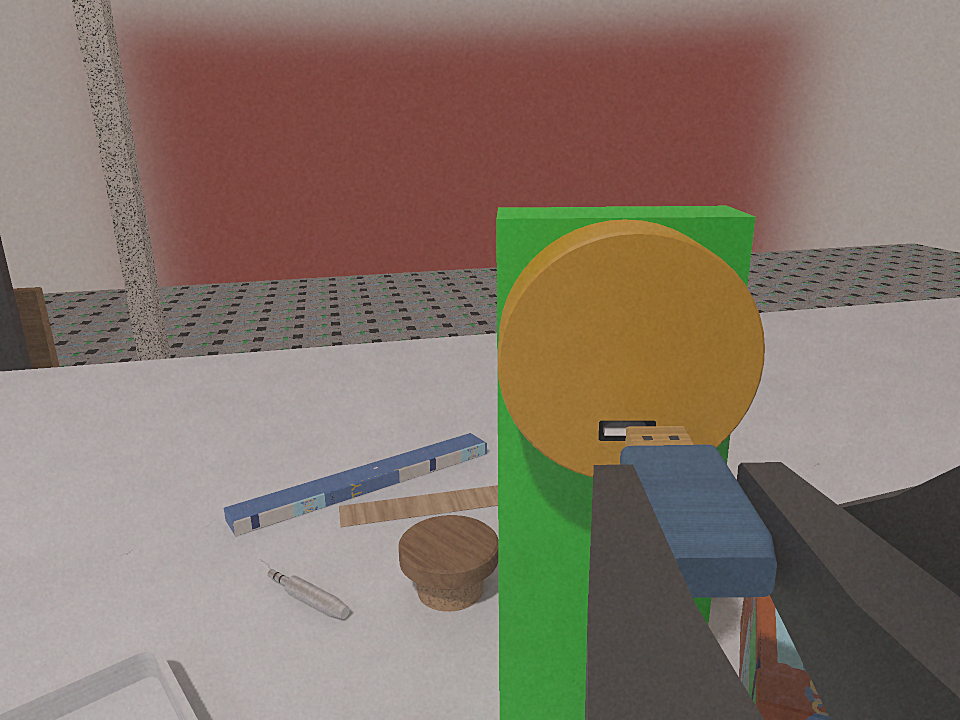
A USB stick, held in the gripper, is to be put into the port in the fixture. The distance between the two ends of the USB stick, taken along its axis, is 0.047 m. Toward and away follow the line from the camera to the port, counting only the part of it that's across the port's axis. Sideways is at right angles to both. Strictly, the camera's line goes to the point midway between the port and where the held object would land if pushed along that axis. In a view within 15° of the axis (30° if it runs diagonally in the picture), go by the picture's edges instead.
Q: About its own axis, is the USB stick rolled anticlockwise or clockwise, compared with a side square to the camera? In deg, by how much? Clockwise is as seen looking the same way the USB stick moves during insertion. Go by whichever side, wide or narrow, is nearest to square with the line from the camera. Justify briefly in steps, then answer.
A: Across its tip, its midline runs from [625, 435] to [682, 434]
Square to the camera, that would run from [627, 446] to [681, 423]
So it's rolled about 25° clockwise
=> 25° clockwise
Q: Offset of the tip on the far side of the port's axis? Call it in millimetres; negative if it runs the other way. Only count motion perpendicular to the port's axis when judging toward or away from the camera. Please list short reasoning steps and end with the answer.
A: Tip at [654, 435], port at [627, 430]
Gap along the axis ≈ 7.7 mm
Pushed straight in, it lands at [647, 420]
Its miss has a component of 2.4 px nearer to the camera
Scale that way ≈ 4.09 px/mm
Offset = 2.4 / 4.09 = 0.6 mm
=> -0.6
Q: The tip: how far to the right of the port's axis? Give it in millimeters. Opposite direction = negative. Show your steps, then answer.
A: Tip at [654, 435], port at [627, 430]
Gap along the axis ≈ 7.7 mm
Pushed straight in, it lands at [647, 420]
Its miss has a component of 22.8 px to the right
Scale that way ≈ 4.57 px/mm
Offset = 22.8 / 4.57 = 5.0 mm
=> +5.0
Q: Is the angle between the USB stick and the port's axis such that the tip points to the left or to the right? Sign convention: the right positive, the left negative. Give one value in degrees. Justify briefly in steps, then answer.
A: Tip at [654, 435]
30 mm back along its center line: [691, 514]
If it were straight, that would be at [688, 511]
The difference has a component of 1.2 px to the right
At about 6.0 px/mm, that's 1.2 / 6.0 = 0.2 mm
Its tail end leans asin(0.2 / 30) = 0° that way
=> 0
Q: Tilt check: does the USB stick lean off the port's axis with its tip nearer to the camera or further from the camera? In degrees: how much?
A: 1° nearer
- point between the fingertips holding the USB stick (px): [682, 490]
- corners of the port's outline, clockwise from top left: [599, 420], [656, 420], [654, 441], [598, 440]
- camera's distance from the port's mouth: 15.8 cm
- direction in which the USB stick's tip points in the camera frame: [0.03, -0.35, 0.94]
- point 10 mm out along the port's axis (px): [634, 451]
